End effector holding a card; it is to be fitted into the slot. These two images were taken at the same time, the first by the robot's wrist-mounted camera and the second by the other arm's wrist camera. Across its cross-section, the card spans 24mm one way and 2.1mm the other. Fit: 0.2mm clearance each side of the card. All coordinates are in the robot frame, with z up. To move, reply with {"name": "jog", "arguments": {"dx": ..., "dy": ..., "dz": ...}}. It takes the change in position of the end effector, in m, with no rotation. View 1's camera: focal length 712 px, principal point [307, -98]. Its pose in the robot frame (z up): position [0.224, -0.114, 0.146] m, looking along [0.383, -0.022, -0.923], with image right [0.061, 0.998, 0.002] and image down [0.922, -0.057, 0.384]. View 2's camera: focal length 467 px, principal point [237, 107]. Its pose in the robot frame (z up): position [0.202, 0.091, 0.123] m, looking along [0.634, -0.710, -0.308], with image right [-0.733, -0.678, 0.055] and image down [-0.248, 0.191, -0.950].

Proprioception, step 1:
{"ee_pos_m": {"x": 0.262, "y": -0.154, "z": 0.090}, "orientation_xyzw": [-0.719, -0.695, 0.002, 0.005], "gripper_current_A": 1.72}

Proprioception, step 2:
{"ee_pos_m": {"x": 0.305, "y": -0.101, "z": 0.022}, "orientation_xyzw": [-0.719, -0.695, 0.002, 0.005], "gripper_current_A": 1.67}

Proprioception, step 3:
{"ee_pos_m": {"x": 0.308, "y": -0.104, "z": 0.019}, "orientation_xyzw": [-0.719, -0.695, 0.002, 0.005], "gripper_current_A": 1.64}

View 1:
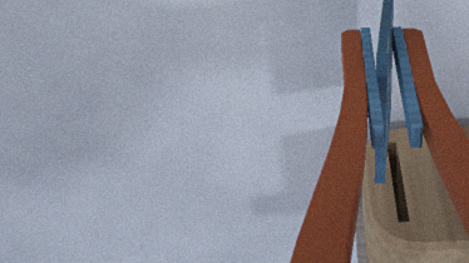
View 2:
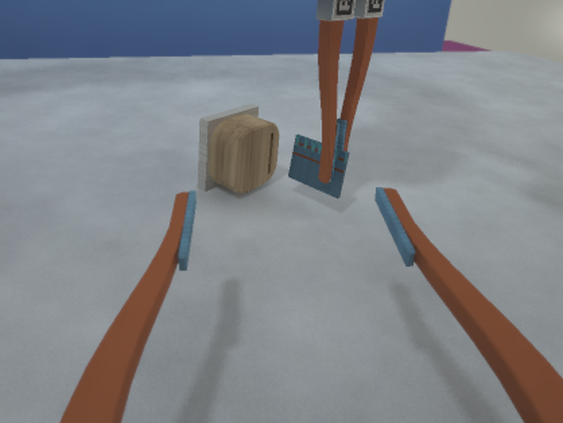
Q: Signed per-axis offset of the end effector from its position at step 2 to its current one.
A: {"x": 0.003, "y": -0.003, "z": -0.003}
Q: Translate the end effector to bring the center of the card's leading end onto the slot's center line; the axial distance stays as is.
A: {"name": "jog", "arguments": {"dx": 0.000, "dy": 0.003, "dz": -0.002}}
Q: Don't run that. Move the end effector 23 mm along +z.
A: {"name": "jog", "arguments": {"dx": 0.000, "dy": 0.000, "dz": 0.023}}
